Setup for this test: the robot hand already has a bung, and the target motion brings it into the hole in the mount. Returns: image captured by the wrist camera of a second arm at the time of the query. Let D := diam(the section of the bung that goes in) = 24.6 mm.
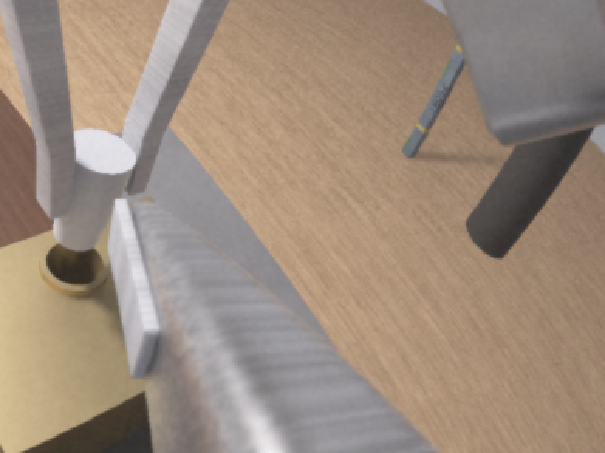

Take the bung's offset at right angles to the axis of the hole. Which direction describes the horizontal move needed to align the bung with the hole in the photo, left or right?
Right

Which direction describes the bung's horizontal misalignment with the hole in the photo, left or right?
Left

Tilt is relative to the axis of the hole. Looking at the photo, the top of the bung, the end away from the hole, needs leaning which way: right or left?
left

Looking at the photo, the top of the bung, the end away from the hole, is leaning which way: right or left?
right

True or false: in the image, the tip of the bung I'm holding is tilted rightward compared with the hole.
False

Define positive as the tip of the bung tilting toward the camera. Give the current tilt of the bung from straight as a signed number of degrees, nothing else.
3

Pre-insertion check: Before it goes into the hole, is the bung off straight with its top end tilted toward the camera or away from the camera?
Its top end is tilted 3° away from the camera.

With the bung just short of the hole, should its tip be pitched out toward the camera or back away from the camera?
Back away from the camera
